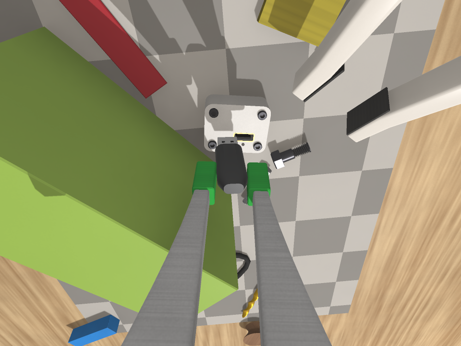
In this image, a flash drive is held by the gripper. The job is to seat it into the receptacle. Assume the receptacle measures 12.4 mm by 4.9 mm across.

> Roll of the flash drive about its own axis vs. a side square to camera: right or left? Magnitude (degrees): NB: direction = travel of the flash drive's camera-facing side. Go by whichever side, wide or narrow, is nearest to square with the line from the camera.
7 degrees right
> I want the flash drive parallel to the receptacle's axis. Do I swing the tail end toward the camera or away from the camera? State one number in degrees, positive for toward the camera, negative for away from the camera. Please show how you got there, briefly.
If it were straight, the flash drive would be seen about 29° from end-on
It's seen about 32° from end-on
Its tail end leans 32 - 29 = 3° away from the camera, so its tip points toward the camera
So: 3
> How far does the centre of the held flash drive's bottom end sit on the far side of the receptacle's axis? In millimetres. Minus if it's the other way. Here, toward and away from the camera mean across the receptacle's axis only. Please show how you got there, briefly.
Tip at (227, 139), receptacle at (243, 137)
Gap along the axis ≈ 6.9 mm
Pushed straight in, it lands at (226, 134)
Its miss has a component of 4.9 px toward the camera
Scale that way ≈ 1.37 px/mm
Offset = 4.9 / 1.37 = 3.6 mm
So: -3.6
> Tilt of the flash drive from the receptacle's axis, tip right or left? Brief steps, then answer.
Tip at (227, 139)
30 mm back along its center line: (231, 168)
If it were straight, that would be at (229, 167)
The difference has a component of 1.6 px right
At about 1.84 px/mm, that's 1.6 / 1.84 = 0.9 mm
Its tail end leans asin(0.9 / 30) = 2° that way, so its tip points left
So: Left
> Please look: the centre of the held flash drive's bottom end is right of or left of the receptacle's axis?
Left
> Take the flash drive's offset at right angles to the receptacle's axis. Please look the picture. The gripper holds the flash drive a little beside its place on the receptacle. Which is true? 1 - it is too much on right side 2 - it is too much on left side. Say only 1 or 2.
2
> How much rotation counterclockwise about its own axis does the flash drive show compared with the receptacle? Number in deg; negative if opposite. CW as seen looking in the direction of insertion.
3
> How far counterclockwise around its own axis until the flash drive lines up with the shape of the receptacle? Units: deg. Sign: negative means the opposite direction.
-3
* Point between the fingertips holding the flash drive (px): (231, 170)
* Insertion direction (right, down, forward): [-0.05, -0.58, 0.81]
